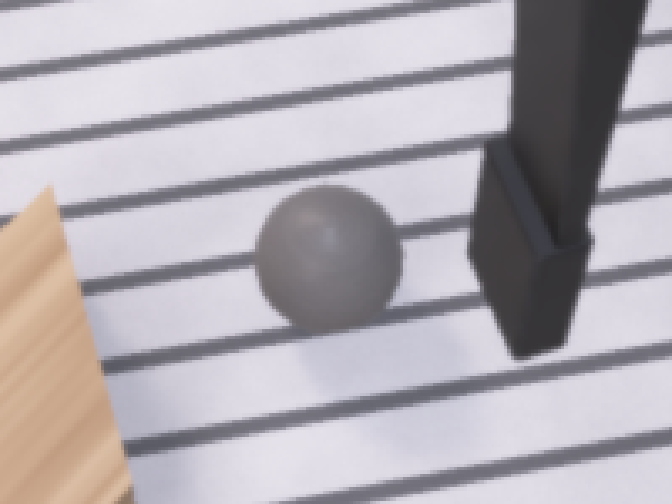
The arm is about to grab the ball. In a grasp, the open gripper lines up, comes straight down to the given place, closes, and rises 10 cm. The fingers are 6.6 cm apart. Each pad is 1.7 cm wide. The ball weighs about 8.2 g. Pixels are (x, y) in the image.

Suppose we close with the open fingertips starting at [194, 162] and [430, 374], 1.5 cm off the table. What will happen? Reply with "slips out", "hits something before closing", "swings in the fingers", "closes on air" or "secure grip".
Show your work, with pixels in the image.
Way in: clear.
The fingers overlap it by 1.5 cm from their tips.
Width at the pads: 2.9 cm
Once gripped, the pads press on it about 10° from head-on.
Weight: about 8.2 g
Center of mass: [329, 258], 0.4 cm horizontally from the middle of where it's gripped
The pads can hold that.
Answer: secure grip
